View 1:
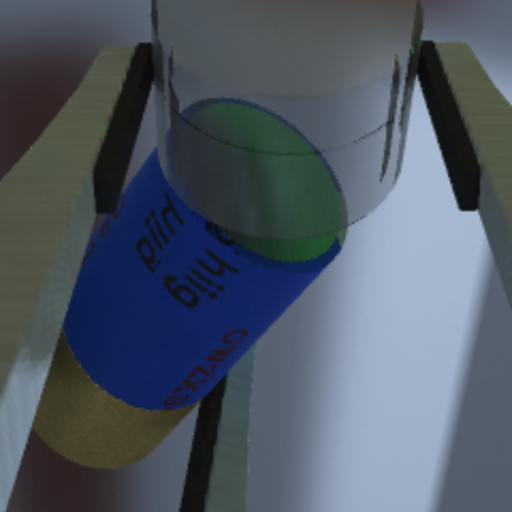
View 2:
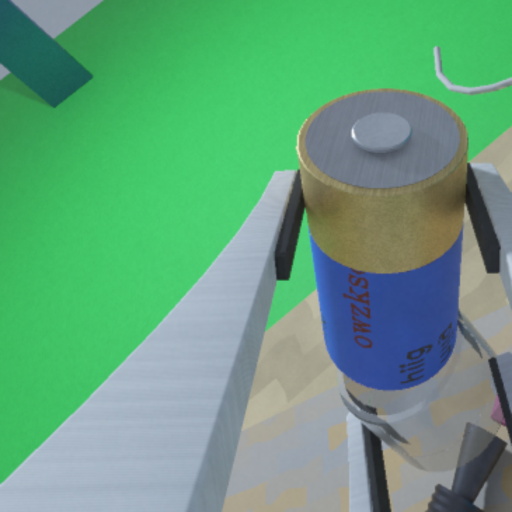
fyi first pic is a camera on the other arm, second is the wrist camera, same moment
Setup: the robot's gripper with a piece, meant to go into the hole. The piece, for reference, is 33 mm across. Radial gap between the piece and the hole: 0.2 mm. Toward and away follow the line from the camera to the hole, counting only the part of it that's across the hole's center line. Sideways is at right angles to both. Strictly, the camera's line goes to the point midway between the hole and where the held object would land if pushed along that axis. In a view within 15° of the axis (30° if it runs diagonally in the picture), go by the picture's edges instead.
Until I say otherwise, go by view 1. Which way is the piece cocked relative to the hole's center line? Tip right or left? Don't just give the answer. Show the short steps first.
Tip at (262, 177)
50 mm back along its center line: (123, 345)
If it were straight, that would be at (255, 362)
The difference has a component of 130.2 px left
At about 5.41 px/mm, that's 130.2 / 5.41 = 24.1 mm
Its back end leans asin(24.1 / 50) = 29° that way, so its tip points right
Answer: Right

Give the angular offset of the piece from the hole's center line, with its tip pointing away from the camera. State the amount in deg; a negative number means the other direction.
2
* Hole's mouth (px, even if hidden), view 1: (280, 139)
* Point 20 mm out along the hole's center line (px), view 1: (276, 226)
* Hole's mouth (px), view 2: (397, 348)
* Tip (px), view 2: (389, 327)
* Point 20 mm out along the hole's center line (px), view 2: (356, 305)
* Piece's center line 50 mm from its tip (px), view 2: (383, 177)
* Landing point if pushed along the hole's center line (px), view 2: (406, 345)
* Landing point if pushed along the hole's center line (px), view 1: (263, 139)

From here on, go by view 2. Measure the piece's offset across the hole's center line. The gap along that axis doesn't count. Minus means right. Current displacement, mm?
-2.2 mm

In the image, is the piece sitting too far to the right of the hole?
Yes
